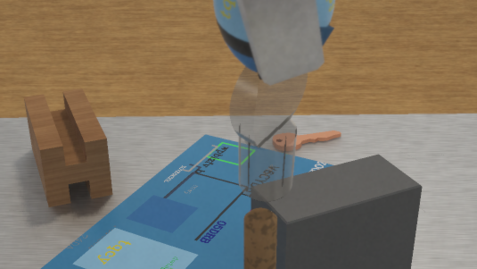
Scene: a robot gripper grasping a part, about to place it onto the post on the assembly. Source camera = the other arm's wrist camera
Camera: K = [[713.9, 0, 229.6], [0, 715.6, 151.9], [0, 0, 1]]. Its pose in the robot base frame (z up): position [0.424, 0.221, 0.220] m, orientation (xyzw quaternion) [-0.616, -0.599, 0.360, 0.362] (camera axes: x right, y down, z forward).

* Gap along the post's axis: 6 mm
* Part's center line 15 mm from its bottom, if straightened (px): [266, 116]
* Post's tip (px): [260, 214]
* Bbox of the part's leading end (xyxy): [238, 162, 292, 202]
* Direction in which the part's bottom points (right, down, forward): [0.01, 0.69, 0.72]
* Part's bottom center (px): [265, 181]

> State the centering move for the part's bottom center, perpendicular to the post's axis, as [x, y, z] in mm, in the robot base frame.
[2.8, -1.1, 0.0]

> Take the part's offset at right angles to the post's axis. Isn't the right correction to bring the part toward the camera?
Yes

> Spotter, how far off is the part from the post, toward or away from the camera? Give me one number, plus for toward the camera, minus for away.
-3 mm
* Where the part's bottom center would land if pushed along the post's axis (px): [265, 206]
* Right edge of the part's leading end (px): [292, 182]
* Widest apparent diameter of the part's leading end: 54 px
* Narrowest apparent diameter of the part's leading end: 40 px

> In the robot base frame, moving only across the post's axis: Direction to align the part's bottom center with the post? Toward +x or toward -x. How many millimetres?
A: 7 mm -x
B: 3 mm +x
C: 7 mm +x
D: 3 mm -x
B

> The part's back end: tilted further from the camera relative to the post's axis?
No
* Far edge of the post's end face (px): [260, 207]

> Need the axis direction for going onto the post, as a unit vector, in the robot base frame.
[0.00, 0.00, -1.00]
